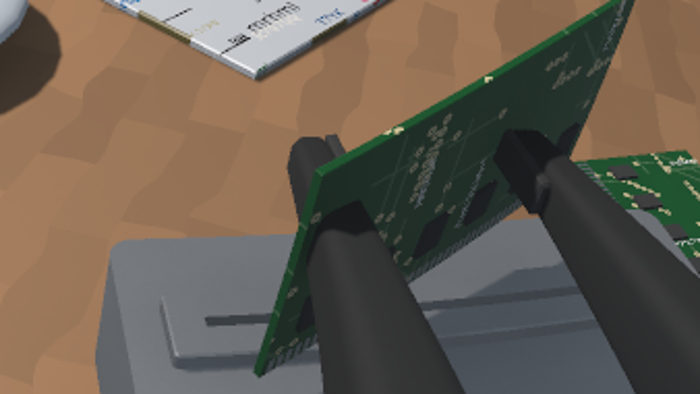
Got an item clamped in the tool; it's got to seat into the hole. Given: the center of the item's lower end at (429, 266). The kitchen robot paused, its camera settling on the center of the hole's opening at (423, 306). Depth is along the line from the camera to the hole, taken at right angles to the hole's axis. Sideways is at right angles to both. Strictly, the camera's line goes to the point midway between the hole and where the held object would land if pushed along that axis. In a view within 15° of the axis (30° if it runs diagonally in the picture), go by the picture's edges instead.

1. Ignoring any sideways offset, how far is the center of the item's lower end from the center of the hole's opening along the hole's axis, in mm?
9 mm
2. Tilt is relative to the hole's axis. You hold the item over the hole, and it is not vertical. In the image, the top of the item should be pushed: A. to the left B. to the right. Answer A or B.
A
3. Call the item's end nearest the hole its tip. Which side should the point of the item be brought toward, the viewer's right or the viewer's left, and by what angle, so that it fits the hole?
The viewer's right, 2°
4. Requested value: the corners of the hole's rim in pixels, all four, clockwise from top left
(211, 316), (596, 283), (601, 291), (213, 326)
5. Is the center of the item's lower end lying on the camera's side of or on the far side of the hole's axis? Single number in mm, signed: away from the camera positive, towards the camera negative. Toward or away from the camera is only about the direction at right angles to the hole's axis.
+1
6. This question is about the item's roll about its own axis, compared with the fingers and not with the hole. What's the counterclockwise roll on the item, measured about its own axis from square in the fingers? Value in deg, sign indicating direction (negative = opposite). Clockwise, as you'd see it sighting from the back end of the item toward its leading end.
+27
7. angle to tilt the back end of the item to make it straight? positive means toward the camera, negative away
-8°
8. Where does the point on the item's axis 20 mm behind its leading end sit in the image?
(461, 190)
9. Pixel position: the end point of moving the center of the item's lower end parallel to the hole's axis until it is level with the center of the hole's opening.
(416, 300)
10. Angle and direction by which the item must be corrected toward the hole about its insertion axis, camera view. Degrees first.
27° clockwise
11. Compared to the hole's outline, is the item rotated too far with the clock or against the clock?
against
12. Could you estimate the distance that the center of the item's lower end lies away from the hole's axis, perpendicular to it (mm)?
2
